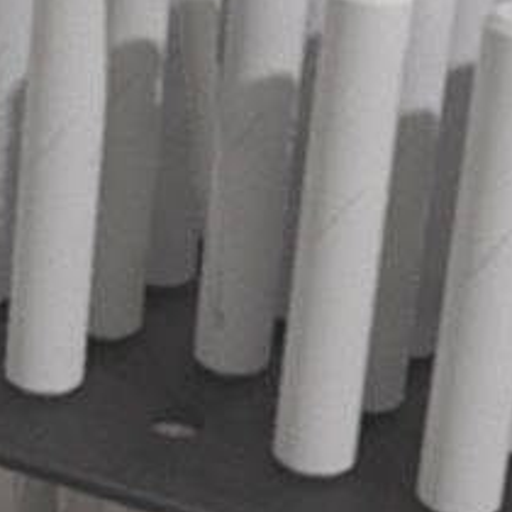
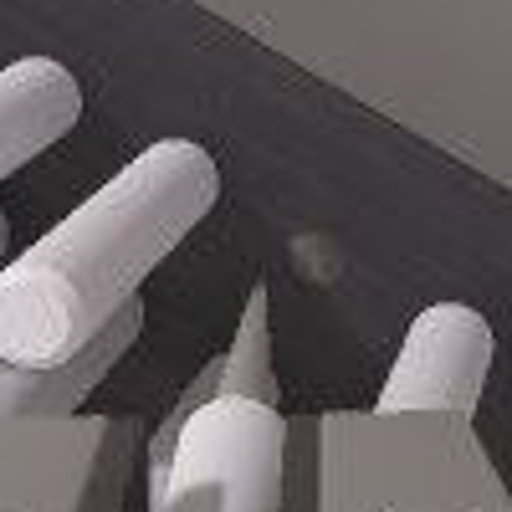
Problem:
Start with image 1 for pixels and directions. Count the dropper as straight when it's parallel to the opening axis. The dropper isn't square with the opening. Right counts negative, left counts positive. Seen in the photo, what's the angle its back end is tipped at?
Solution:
8°
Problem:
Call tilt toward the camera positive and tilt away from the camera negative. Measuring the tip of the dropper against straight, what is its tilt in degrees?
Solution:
-3°
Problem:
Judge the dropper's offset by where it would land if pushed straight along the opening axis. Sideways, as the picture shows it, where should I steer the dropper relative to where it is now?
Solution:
Further left
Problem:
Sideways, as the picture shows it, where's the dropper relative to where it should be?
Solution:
Too far right
